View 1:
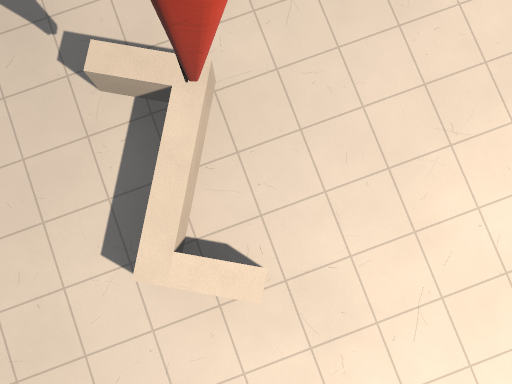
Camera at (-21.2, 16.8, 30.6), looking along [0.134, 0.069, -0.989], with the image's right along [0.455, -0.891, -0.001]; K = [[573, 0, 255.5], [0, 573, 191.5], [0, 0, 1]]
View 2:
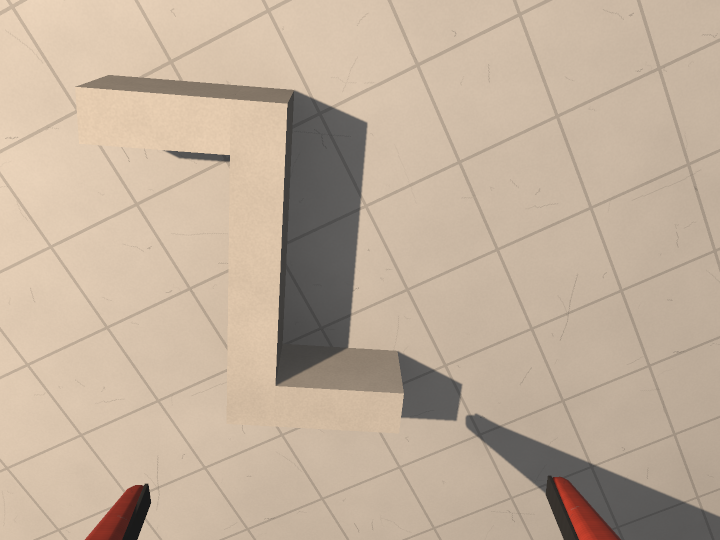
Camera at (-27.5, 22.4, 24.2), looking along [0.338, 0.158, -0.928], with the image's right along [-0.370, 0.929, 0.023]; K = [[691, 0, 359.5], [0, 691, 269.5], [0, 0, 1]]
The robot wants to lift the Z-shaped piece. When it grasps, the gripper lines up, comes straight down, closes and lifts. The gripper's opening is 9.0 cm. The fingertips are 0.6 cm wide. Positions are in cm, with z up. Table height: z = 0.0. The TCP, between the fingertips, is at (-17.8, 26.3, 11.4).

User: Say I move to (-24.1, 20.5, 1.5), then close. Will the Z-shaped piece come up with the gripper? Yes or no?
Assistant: No

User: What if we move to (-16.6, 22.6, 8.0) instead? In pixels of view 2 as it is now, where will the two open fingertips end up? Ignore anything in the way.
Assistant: (34, 400) and (367, 395)

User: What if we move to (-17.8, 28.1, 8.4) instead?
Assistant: (241, 435) and (572, 429)

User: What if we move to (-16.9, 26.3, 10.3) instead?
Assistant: (152, 487) and (517, 480)

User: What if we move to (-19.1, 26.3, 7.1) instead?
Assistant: (202, 353) and (525, 347)

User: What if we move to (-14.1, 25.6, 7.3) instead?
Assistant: (129, 485) and (431, 479)

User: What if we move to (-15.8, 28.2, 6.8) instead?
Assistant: (233, 456) and (529, 450)

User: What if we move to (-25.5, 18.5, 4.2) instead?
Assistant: (10, 6) and (347, 4)
